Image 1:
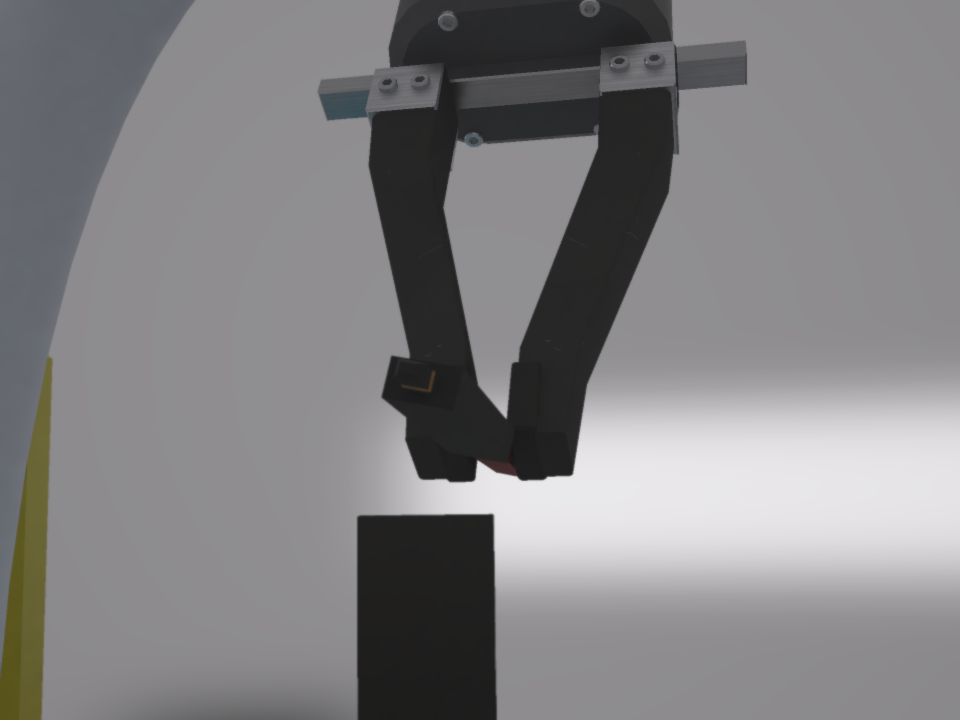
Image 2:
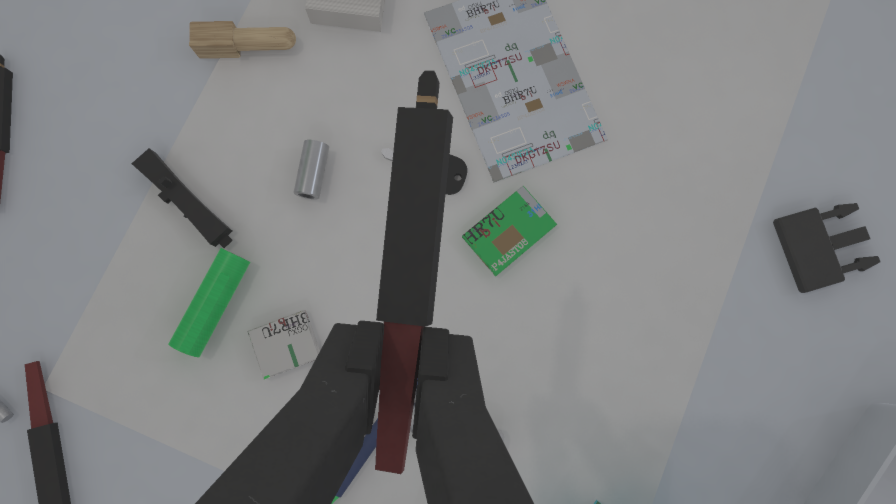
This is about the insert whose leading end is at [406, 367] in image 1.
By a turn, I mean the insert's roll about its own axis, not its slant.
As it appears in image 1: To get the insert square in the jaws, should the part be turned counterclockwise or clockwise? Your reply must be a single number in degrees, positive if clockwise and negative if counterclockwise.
-12
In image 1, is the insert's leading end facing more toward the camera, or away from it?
toward
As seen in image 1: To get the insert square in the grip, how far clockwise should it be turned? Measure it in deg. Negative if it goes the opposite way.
-12
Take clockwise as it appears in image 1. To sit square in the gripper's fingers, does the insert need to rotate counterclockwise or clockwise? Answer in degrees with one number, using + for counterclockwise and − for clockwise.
12
